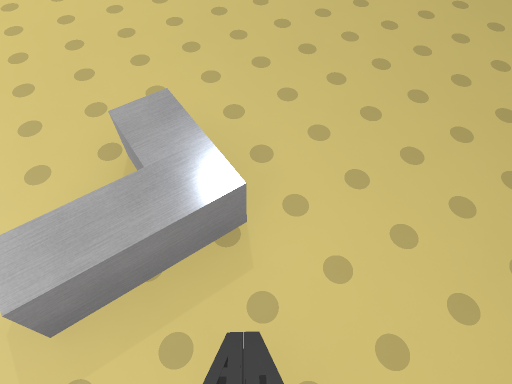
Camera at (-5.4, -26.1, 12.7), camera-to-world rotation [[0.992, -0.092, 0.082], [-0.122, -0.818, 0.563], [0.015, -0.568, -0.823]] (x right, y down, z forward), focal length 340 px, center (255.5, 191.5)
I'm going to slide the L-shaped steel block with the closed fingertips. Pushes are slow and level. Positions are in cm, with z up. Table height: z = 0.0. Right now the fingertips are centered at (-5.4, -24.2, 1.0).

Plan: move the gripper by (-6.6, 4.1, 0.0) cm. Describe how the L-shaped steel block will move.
It slides, and turns clockwise by about 30° (seen from above).
